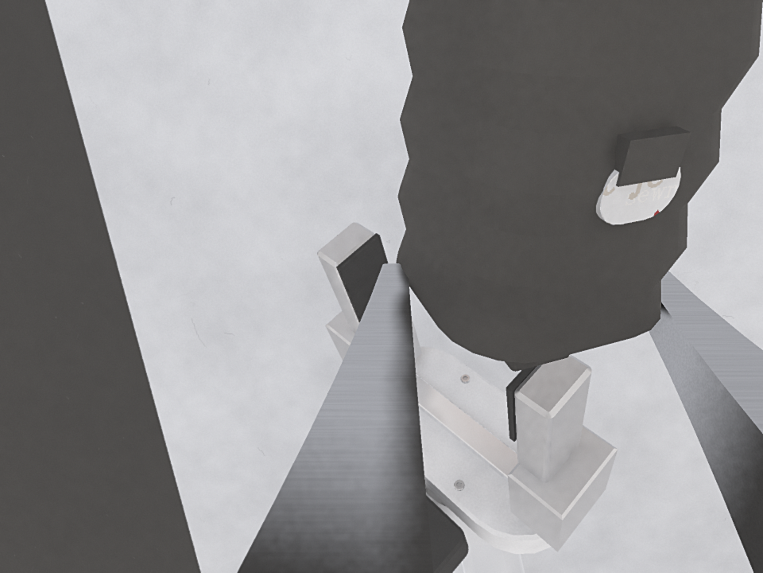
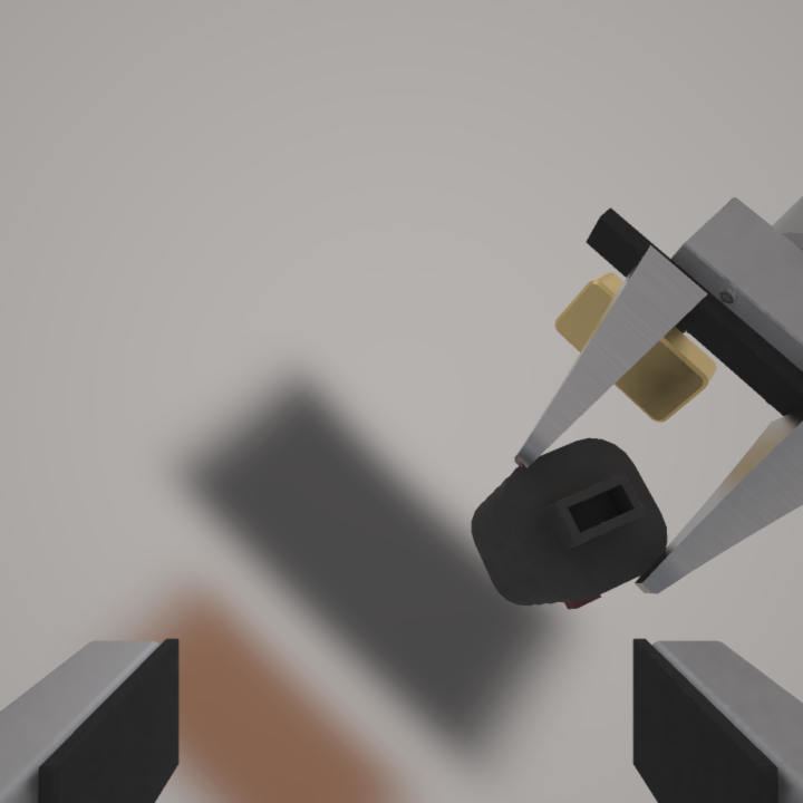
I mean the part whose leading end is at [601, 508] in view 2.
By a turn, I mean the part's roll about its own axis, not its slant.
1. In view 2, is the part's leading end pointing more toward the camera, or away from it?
toward
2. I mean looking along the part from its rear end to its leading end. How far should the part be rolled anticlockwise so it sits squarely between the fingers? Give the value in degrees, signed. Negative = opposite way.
-20
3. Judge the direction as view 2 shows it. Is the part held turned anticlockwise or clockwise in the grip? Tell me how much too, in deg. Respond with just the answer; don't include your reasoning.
clockwise, 20°
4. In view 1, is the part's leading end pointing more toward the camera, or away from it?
away
